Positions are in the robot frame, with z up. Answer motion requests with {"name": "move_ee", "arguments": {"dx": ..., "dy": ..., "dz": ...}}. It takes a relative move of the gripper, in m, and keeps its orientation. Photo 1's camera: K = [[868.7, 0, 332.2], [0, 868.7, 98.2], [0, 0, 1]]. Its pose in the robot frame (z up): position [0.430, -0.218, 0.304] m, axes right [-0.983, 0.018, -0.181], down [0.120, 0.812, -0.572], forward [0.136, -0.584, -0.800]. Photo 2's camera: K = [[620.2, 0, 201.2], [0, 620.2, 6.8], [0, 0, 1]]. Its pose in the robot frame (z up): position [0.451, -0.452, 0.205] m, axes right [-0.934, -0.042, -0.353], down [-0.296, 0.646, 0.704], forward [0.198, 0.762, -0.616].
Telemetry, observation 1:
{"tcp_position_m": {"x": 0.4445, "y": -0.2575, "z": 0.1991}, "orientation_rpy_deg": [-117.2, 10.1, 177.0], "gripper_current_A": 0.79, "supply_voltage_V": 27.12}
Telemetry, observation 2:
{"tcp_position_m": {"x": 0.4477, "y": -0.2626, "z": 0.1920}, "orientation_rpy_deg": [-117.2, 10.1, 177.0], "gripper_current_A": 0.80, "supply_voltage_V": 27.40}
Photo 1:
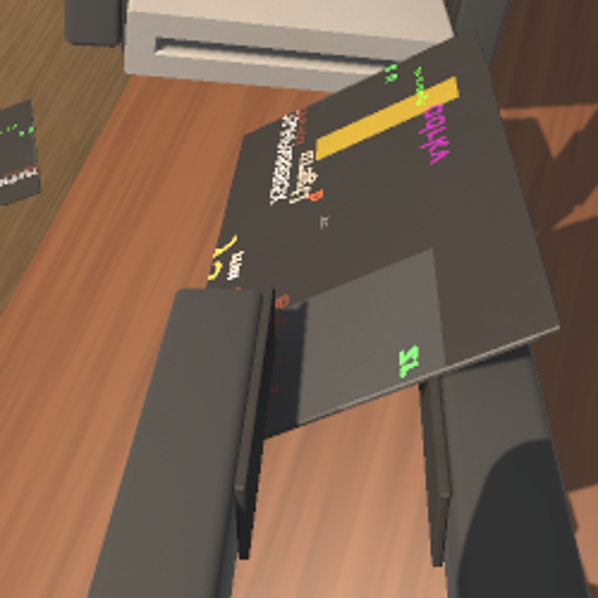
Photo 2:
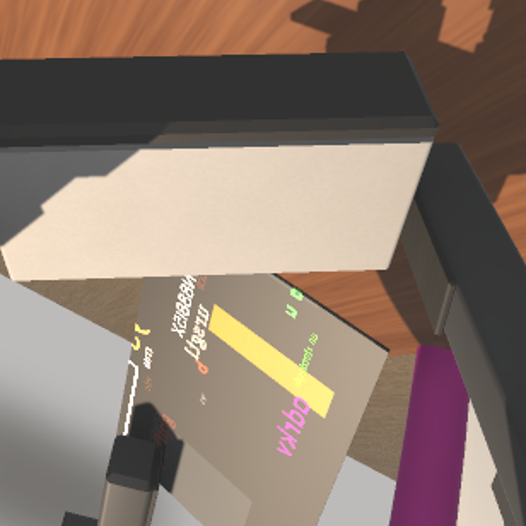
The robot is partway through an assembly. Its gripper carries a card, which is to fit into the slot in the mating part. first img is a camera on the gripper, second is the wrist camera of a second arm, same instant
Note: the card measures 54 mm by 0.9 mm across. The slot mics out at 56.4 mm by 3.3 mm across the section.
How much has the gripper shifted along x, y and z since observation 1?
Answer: {"x": 0.0032, "y": -0.0051, "z": -0.0071}
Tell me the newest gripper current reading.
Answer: 0.80 A
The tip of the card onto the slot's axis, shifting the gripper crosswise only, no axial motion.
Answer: {"name": "move_ee", "arguments": {"dx": 0.0121, "dy": 0.0008, "dz": 0.0031}}
